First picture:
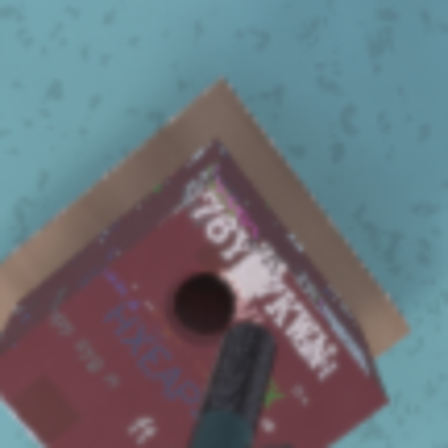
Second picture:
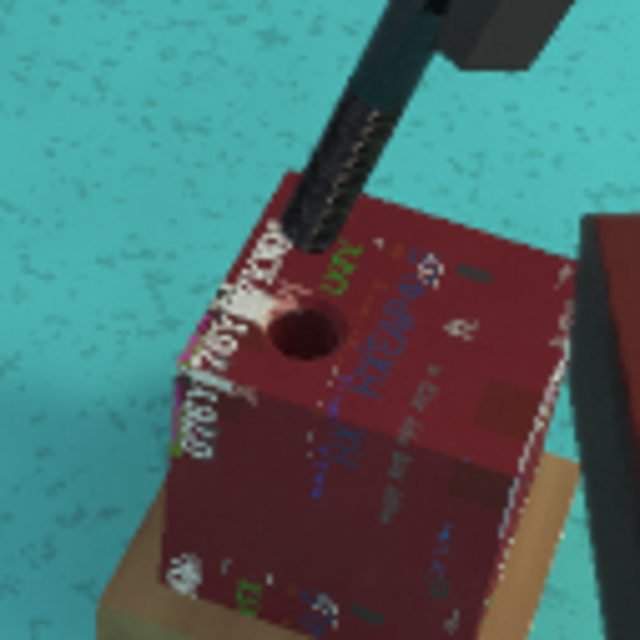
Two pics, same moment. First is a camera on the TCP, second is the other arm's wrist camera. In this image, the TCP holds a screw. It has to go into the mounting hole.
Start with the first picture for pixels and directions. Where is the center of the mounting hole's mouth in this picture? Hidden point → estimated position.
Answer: (205, 306)
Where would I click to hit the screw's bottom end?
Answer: (249, 345)
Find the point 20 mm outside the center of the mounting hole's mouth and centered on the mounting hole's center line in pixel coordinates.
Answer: (204, 342)
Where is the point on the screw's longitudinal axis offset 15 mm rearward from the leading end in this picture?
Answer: (234, 397)
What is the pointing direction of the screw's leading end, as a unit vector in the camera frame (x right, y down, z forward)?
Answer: [0.15, -0.56, 0.82]
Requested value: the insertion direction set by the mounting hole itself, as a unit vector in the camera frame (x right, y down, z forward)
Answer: [0.00, -0.38, 0.92]
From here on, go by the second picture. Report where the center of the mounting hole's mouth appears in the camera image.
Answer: (303, 326)
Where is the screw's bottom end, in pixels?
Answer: (306, 232)
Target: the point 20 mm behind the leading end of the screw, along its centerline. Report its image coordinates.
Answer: (363, 121)
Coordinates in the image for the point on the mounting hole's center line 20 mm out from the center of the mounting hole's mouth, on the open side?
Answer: (320, 211)
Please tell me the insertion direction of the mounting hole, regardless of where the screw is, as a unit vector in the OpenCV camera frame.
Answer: [-0.12, 0.70, 0.70]
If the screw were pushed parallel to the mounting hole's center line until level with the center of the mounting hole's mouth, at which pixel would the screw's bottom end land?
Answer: (298, 289)
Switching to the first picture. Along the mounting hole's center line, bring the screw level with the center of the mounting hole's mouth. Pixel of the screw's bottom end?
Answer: (248, 326)
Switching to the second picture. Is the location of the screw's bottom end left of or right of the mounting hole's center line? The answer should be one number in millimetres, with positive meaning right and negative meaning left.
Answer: -1.4
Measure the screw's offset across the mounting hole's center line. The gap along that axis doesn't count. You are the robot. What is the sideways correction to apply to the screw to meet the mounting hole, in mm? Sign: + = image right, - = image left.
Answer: +1.4 mm
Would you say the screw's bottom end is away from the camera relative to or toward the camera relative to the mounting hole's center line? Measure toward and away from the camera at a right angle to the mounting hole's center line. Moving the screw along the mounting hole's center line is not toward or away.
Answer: Away
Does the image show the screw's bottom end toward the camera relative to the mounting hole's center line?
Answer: No
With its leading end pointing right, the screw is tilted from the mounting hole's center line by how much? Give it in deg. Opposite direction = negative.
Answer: -15
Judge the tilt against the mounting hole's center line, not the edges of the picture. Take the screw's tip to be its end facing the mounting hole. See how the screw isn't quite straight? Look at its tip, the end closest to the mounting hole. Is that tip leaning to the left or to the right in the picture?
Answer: Left
